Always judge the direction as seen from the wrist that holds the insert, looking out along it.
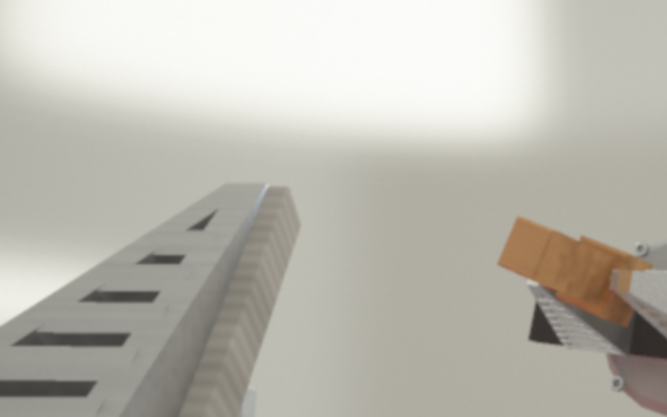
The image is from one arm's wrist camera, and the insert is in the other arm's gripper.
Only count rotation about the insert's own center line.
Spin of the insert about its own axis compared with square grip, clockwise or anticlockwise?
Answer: anticlockwise
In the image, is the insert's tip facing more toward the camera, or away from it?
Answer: toward
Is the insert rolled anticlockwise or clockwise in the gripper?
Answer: anticlockwise
